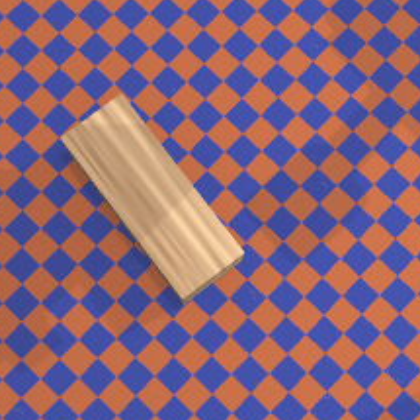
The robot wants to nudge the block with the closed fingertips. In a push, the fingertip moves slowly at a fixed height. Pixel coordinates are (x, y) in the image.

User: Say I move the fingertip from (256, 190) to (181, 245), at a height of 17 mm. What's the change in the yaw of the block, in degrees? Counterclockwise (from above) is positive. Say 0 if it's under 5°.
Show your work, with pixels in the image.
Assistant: In the image, it goes mostly left.
The center of mass is at (152, 200).
The push's line passes below the center of mass.
Pushing left, below the center of mass, turns it clockwise.
Answer: -31
